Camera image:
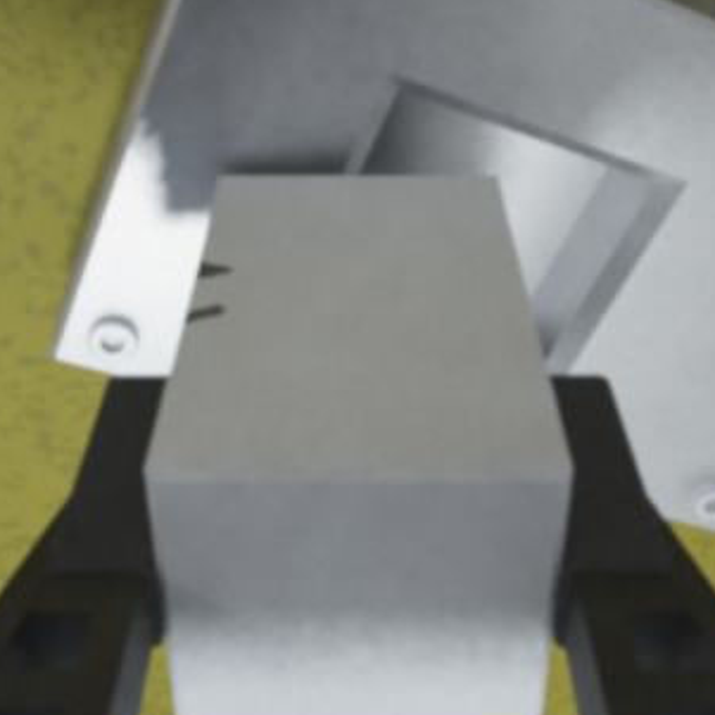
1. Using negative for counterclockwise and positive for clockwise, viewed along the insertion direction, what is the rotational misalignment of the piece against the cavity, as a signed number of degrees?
-23°

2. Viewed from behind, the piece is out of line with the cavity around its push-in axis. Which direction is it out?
Counterclockwise

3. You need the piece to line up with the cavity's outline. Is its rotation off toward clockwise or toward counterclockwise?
It's off toward counterclockwise.

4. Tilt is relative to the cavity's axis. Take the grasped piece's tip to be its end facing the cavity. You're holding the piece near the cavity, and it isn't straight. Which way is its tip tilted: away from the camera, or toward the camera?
away

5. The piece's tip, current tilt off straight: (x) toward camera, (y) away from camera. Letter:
y

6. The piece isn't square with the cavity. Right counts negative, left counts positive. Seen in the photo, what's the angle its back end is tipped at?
5°

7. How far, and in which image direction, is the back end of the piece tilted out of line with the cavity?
5° to the left

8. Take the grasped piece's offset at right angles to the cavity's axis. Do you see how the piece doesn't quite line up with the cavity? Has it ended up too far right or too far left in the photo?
It's ended up too far left.

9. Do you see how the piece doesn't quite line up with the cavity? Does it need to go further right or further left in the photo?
It needs to go further right.

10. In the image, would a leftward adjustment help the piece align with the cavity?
No
